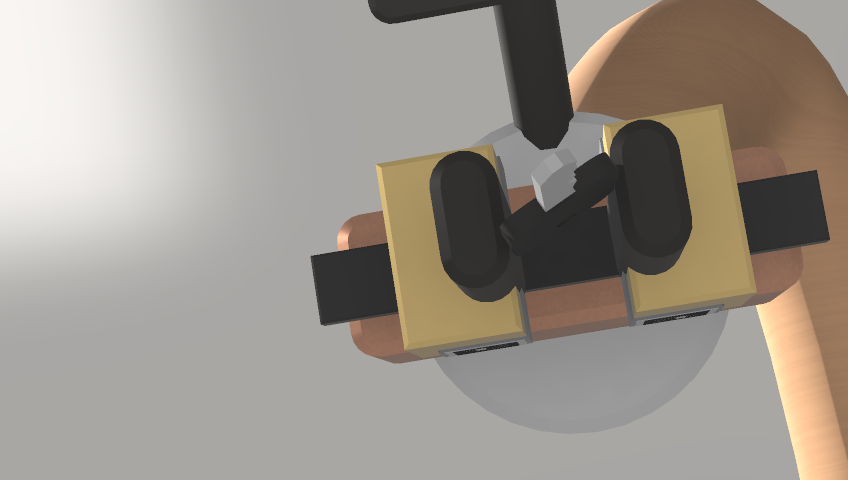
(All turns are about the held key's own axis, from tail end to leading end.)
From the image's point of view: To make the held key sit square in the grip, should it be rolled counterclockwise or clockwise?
Clockwise
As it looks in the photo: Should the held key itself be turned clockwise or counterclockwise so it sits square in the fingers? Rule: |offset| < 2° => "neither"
Clockwise
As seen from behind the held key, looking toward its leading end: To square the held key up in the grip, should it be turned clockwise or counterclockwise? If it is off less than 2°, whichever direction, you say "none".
Counterclockwise
